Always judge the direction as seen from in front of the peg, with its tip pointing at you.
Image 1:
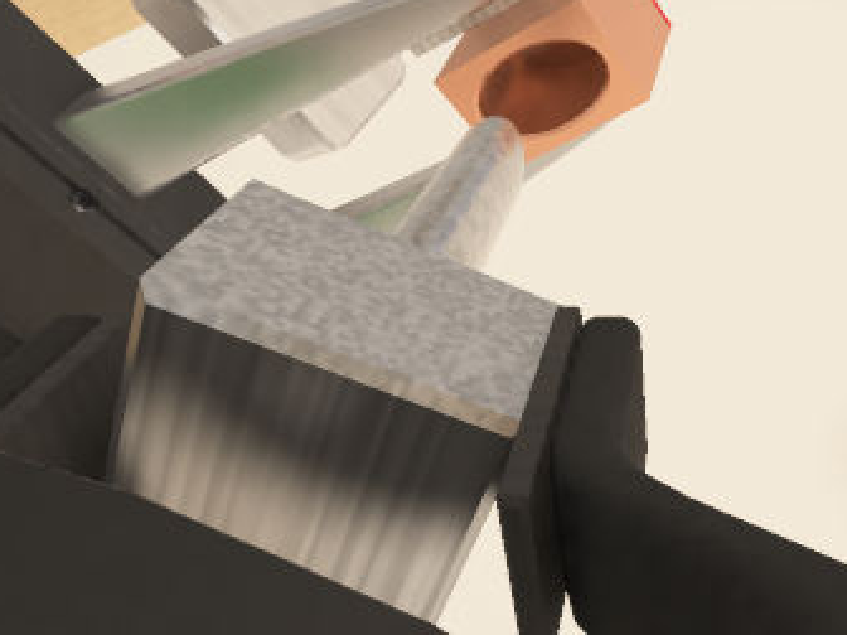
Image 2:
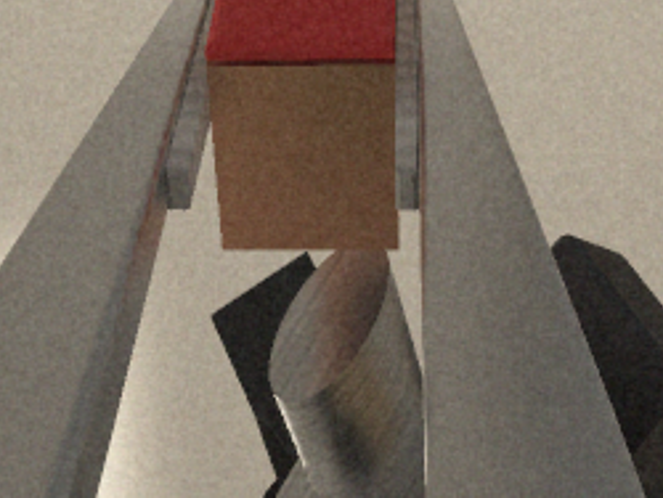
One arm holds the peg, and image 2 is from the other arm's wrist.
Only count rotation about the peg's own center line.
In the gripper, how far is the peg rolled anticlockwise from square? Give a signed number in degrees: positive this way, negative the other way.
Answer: 26

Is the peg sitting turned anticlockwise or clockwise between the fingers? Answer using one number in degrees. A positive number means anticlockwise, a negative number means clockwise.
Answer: 26

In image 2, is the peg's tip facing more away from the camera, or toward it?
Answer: Toward
